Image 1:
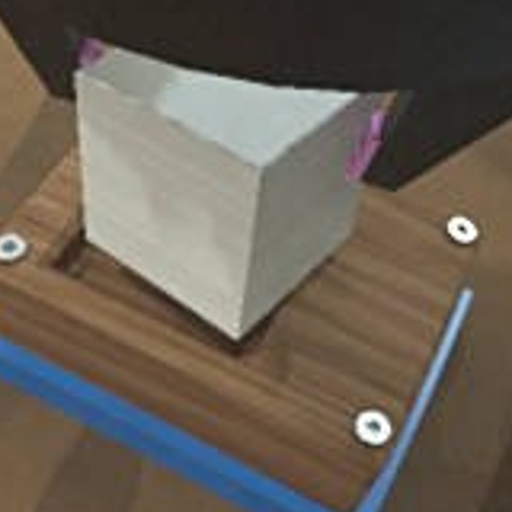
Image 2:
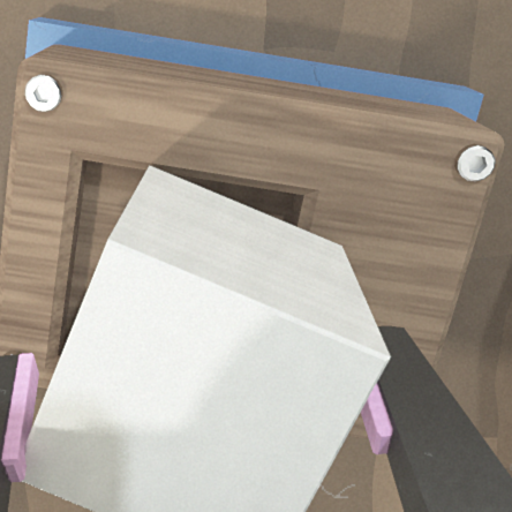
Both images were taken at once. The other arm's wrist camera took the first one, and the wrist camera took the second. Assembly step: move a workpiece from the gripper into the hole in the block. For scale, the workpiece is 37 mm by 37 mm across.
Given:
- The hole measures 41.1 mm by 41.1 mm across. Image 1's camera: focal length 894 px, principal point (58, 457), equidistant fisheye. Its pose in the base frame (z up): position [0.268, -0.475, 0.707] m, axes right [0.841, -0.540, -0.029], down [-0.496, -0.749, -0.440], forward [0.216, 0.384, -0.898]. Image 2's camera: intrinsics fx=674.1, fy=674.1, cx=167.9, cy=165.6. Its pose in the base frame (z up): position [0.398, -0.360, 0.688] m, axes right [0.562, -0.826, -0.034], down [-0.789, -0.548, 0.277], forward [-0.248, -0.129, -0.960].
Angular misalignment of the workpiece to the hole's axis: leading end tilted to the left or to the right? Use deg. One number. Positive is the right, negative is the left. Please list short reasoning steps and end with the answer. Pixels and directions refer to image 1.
Leading end at (220, 236)
30 mm back along its center line: (231, 115)
If it were straight, that would be at (240, 123)
The difference has a component of 9.8 px to the left
At about 5.9 px/mm, that's 9.8 / 5.9 = 1.7 mm
Its tail end leans asin(1.7 / 30) = 3° that way, so its leading end points to the right
Answer: 3

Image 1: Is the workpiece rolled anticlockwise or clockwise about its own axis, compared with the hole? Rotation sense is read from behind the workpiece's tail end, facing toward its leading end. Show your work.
Across its leading end, its midline runs from (151, 193) to (295, 284)
Matched to the hole, that would run from (139, 204) to (305, 271)
So it's rolled about 13° clockwise
Answer: clockwise

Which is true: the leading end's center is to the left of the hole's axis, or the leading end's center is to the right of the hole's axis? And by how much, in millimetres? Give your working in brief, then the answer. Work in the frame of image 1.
Leading end at (220, 236), hole at (193, 233)
Gap along the axis ≈ 2.5 mm
Pushed straight in, it lands at (219, 244)
Its miss has a component of 27.4 px to the right
Scale that way ≈ 5.06 px/mm
Offset = 27.4 / 5.06 = 5.4 mm
Answer: right, 5.4 mm

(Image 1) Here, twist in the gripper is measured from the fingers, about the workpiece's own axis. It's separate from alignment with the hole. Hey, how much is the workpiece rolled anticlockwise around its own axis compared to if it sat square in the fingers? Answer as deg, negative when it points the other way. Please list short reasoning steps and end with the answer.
Across its leading end, its midline runs from (151, 193) to (295, 284)
Square in the fingers, that would run from (131, 218) to (311, 256)
So it's rolled about 27° clockwise
Answer: -27

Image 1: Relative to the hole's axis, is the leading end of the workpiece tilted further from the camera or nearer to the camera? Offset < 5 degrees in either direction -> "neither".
neither

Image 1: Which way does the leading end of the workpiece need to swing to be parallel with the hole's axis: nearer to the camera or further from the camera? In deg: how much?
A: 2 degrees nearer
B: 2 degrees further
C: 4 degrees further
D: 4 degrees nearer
C

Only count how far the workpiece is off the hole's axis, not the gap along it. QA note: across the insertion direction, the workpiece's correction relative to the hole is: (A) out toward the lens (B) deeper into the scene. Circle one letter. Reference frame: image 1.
B

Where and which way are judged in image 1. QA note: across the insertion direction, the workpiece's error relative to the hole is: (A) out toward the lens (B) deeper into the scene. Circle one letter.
A
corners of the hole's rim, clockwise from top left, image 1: (151, 135), (325, 212), (241, 353), (49, 260)
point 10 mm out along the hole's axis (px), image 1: (198, 199)
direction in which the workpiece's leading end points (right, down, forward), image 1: [0.07, 0.50, 0.86]
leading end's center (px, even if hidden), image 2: (205, 292)
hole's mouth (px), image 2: (175, 283)
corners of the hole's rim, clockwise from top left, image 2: (80, 162), (306, 198), (261, 393), (55, 360)
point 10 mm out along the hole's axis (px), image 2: (174, 308)
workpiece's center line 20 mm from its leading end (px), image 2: (199, 345)
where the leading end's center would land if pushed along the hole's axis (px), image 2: (205, 286)

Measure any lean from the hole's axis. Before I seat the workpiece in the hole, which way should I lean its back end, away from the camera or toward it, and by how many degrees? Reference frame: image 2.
Away from the camera, by 3 degrees.

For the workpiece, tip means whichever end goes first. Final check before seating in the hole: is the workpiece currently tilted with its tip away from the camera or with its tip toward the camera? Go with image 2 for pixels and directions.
It is tilted with its tip 3° away from the camera.
